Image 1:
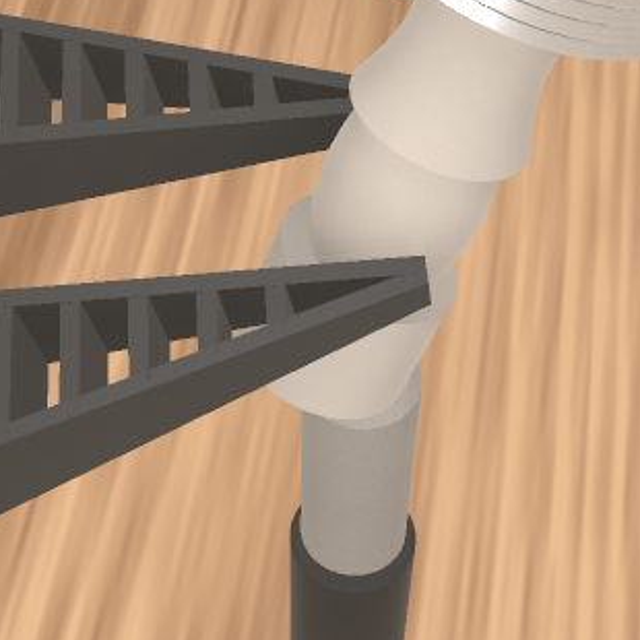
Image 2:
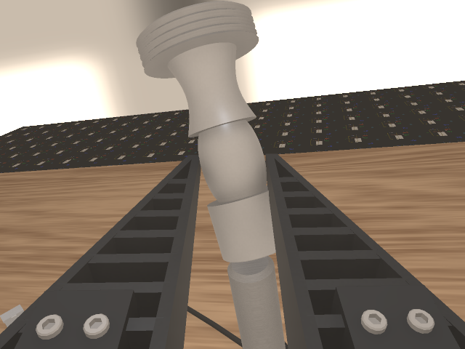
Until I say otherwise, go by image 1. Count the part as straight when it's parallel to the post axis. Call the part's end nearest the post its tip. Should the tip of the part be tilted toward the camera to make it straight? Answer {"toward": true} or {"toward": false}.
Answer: {"toward": false}

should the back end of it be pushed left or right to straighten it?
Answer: left

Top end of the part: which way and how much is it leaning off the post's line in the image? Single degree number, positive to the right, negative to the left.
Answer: 19°

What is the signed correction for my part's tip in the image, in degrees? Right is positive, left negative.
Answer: 19°

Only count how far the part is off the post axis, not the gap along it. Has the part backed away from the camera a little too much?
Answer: No

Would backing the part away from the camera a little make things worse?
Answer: No

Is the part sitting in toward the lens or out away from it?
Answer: in

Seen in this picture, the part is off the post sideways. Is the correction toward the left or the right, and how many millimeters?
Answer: Toward the right, 6.4 mm

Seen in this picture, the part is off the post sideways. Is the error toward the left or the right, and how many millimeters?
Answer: Toward the left, 6.4 mm
